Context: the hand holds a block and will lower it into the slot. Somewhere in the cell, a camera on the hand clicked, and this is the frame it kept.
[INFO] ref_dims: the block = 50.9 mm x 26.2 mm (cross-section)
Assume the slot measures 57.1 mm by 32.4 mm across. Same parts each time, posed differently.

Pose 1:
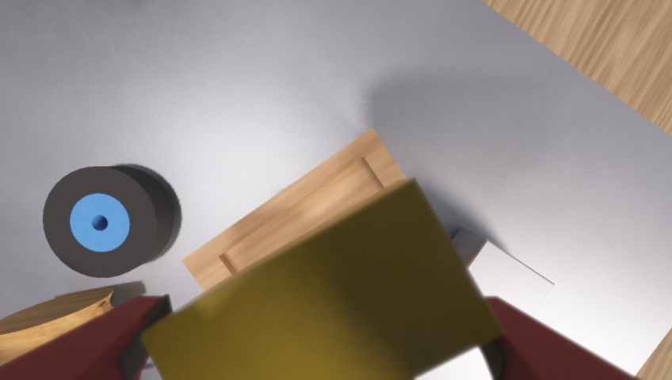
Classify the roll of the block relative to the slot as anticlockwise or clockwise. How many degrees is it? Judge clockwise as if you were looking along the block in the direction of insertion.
clockwise, 4°

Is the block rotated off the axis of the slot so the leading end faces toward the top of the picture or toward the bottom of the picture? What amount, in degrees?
down, 4°

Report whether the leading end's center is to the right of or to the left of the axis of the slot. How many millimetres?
right, 4 mm

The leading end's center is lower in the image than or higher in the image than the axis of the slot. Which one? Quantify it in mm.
0 mm

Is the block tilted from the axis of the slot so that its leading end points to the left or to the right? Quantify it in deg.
right, 6°

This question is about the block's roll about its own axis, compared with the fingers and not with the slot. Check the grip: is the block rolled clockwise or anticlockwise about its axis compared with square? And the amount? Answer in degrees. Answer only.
anticlockwise, 30°
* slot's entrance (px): (318, 247)
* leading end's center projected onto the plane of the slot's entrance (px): (332, 248)

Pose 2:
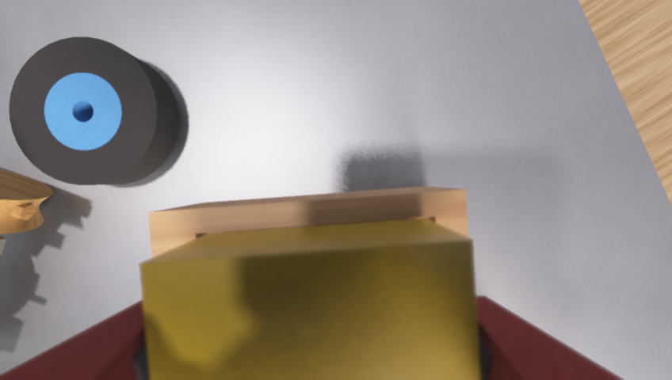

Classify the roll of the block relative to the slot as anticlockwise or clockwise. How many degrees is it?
0°

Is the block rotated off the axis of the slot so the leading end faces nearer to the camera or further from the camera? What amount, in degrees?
0°

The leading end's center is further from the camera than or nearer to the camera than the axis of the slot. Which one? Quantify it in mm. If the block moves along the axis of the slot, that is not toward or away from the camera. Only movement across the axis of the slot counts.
nearer, 3 mm

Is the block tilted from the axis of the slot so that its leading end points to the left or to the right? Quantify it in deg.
0°

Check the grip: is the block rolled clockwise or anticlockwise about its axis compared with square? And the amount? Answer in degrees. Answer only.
anticlockwise, 4°
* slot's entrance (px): (320, 292)
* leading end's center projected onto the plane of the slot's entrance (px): (320, 279)

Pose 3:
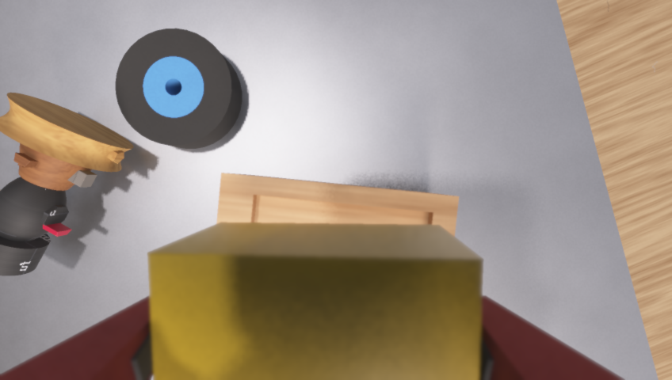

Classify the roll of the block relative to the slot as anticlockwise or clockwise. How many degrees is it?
anticlockwise, 6°

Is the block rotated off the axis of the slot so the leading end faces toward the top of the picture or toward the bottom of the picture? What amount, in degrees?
up, 3°

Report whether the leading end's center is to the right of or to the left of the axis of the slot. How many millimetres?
left, 3 mm

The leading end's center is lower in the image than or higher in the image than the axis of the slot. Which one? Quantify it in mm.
0 mm

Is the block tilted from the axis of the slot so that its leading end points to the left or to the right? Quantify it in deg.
right, 4°

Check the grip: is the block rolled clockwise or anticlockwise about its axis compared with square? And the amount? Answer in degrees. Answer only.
0°
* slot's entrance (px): (338, 254)
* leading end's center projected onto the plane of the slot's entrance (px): (329, 253)

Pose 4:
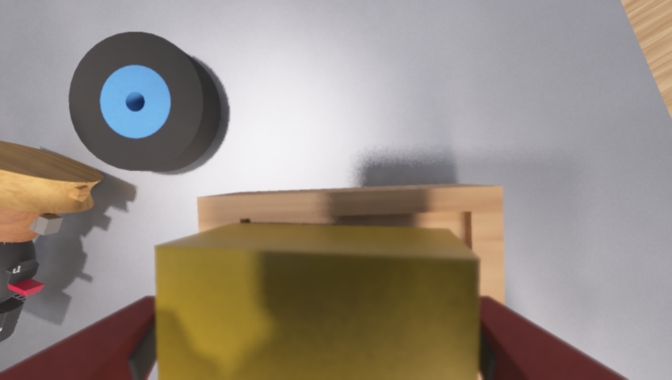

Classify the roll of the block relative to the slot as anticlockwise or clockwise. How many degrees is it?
clockwise, 2°

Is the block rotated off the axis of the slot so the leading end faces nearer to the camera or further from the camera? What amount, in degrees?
nearer, 1°

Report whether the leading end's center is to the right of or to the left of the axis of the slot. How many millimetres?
left, 5 mm

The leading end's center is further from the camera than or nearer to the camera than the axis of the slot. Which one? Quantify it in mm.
nearer, 1 mm

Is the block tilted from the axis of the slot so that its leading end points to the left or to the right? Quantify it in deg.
right, 7°

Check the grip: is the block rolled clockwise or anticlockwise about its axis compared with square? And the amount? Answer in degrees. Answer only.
0°
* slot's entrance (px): (356, 279)
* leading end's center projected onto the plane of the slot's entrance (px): (335, 274)

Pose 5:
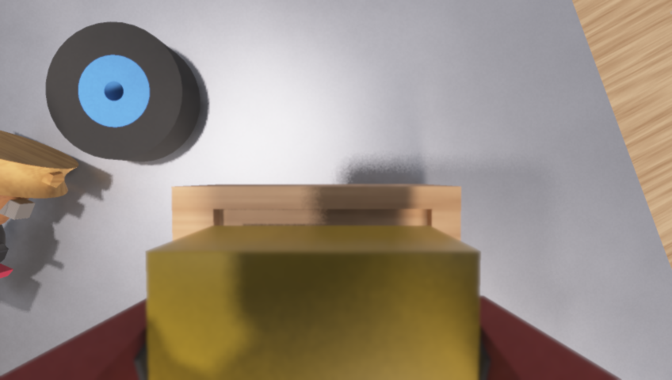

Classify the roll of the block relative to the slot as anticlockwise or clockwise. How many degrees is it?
0°

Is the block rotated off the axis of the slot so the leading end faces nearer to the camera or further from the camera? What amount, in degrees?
0°

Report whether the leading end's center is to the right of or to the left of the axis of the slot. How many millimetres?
0 mm

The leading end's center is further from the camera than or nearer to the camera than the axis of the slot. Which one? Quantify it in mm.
0 mm

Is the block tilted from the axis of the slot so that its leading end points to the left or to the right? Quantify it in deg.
0°

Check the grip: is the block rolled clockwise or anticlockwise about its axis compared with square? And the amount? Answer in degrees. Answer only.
0°
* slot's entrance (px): (322, 270)
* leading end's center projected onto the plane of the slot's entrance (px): (322, 270)

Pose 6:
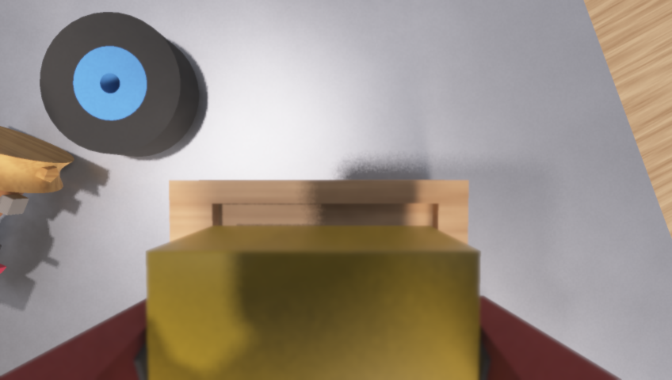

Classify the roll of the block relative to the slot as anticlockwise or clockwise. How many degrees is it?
0°

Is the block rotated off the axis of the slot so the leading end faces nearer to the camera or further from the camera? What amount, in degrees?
0°

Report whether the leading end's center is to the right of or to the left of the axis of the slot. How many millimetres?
left, 1 mm

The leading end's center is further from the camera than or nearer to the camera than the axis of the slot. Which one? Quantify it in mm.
further, 2 mm

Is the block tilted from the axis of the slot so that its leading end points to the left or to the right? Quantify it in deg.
0°

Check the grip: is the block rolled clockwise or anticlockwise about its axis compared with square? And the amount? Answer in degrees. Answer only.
0°
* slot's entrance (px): (325, 267)
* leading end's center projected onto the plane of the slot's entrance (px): (322, 273)

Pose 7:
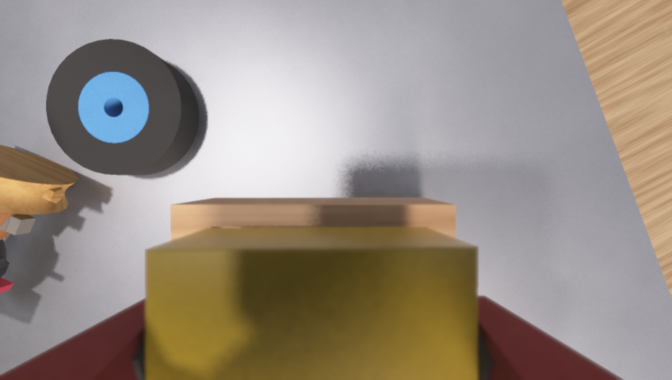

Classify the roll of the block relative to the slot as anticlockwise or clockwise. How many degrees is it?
0°

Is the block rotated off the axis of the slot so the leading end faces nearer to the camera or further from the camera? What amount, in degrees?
further, 2°

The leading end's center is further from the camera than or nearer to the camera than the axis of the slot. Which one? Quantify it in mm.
nearer, 4 mm

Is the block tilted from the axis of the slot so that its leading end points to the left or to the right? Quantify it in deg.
left, 2°

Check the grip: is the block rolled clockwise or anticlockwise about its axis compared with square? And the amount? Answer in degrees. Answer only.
0°
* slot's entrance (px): (319, 287)
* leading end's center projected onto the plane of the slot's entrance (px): (319, 270)

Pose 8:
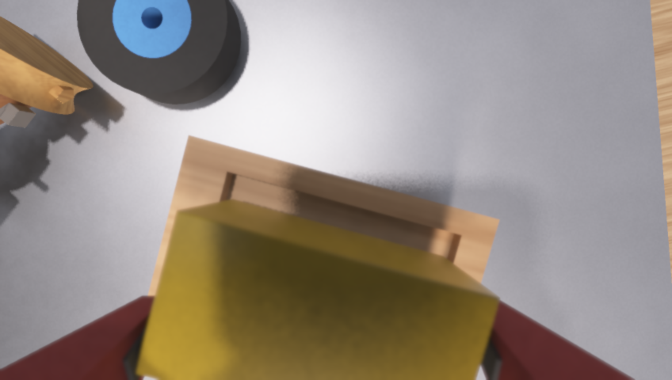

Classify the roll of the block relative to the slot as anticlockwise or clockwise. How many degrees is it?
0°

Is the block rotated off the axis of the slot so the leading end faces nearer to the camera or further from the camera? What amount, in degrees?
0°

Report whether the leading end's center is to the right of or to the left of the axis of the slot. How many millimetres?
0 mm

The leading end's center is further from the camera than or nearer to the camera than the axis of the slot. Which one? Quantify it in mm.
further, 3 mm

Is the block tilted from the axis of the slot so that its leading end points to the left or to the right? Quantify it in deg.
0°

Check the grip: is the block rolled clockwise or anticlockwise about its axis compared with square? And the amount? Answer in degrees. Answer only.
clockwise, 15°
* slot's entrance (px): (326, 269)
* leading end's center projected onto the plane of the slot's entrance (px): (323, 280)
